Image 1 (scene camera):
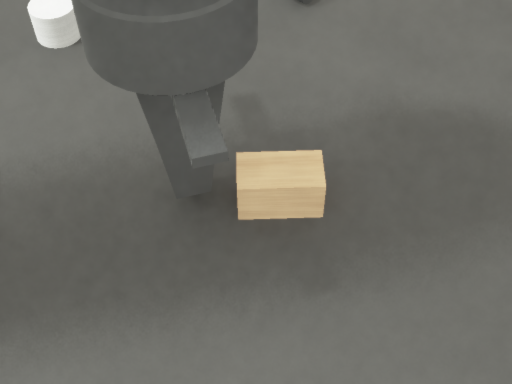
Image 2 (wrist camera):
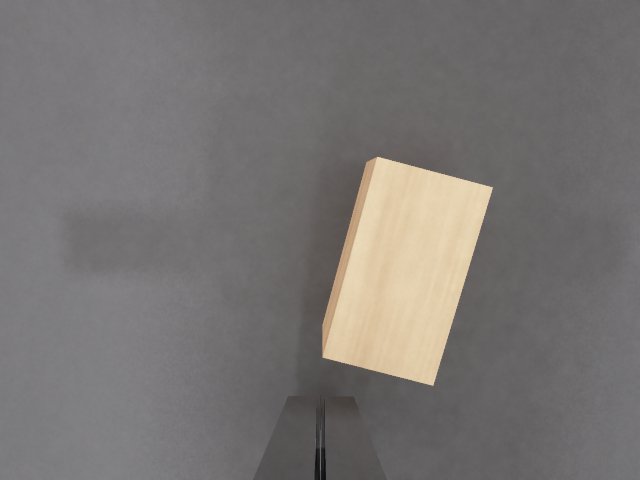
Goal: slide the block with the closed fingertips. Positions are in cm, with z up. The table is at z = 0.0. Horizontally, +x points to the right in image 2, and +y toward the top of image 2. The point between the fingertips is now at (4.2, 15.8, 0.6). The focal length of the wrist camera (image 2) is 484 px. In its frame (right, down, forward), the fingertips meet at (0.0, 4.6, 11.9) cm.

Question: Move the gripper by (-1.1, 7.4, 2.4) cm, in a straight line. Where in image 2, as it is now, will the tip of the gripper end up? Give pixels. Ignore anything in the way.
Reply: (255, 99)

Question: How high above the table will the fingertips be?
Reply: 3.1 cm

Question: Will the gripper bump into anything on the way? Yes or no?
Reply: Yes

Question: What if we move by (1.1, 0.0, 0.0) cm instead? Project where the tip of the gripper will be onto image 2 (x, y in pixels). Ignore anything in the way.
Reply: (365, 428)
